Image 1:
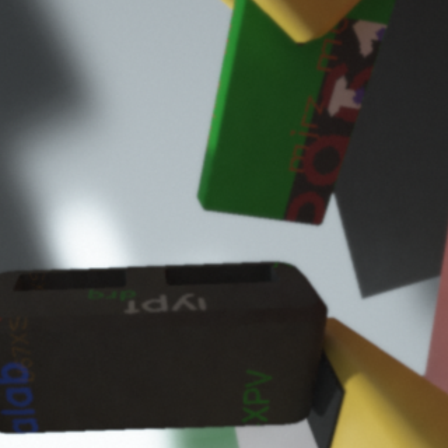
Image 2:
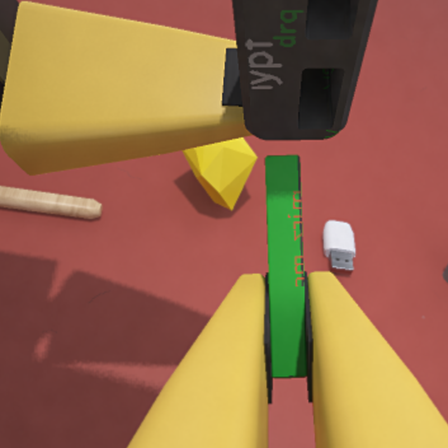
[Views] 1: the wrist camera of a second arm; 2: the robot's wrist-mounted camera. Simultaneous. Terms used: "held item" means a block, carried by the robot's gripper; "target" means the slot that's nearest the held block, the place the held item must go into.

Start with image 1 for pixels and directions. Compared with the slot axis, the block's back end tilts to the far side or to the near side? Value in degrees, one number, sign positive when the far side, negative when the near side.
2
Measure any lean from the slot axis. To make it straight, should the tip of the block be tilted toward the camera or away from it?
The tip should be tilted 2° away from the camera.
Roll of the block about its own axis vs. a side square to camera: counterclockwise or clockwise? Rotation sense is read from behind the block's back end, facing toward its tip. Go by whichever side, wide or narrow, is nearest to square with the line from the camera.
Counterclockwise
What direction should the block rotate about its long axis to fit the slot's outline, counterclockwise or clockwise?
Clockwise
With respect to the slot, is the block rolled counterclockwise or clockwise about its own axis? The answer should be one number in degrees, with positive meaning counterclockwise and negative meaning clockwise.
2
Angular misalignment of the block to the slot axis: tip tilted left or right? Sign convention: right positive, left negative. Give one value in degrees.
-10
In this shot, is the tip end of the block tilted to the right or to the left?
It's tilted to the left.
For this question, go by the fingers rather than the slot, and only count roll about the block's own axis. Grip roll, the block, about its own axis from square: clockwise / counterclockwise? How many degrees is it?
0°
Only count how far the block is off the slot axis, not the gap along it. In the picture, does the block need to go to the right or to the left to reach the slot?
It needs to go to the left.
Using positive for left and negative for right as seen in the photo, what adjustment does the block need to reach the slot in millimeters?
+5.5 mm
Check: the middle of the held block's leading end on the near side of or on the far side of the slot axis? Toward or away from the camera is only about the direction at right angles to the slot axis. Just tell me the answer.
Near side
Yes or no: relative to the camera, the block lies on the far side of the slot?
No
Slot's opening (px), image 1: (220, 274)
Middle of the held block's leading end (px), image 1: (257, 212)
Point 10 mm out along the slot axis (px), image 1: (223, 219)
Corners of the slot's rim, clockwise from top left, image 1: (164, 268), (270, 264), (281, 281), (166, 285)
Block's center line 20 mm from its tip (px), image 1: (295, 65)
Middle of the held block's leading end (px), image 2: (282, 170)
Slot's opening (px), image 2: (318, 101)
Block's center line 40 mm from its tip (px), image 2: (288, 356)
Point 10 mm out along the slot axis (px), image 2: (320, 145)
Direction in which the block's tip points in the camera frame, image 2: [-0.03, -1.00, 0.00]
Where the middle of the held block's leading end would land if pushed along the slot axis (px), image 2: (281, 113)
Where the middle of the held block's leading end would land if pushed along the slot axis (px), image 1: (251, 291)
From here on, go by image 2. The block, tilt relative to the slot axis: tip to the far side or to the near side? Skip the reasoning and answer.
Near side
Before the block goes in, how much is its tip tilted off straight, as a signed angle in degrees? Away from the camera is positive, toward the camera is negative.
-10°
